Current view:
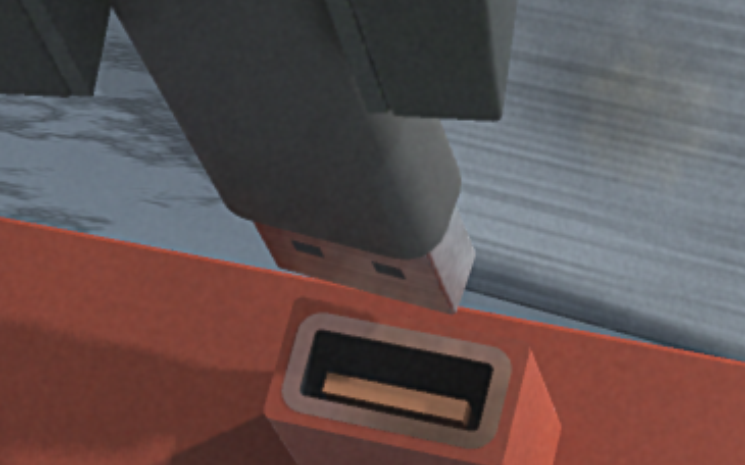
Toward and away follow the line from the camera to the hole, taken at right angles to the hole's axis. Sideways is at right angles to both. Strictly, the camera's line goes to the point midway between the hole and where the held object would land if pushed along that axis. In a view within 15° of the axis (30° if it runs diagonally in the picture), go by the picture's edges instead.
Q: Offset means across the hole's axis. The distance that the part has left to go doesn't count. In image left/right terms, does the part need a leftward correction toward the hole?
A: Yes
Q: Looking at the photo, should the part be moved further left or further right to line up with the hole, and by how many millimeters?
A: Further left, 2 mm
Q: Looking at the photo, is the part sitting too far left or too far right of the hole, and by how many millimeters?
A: Too far right, 2 mm
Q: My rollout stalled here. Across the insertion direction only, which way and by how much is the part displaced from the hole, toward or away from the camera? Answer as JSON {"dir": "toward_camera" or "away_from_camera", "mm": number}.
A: {"dir": "away_from_camera", "mm": 3}
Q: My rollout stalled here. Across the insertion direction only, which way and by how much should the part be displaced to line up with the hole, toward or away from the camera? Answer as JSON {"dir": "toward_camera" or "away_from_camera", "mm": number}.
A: {"dir": "toward_camera", "mm": 3}
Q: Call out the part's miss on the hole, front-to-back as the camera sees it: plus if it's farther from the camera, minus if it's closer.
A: +3 mm
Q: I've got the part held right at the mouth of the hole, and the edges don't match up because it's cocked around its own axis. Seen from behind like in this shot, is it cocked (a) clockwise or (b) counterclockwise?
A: a
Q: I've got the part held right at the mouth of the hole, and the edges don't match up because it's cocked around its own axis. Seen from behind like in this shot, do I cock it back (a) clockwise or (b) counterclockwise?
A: b
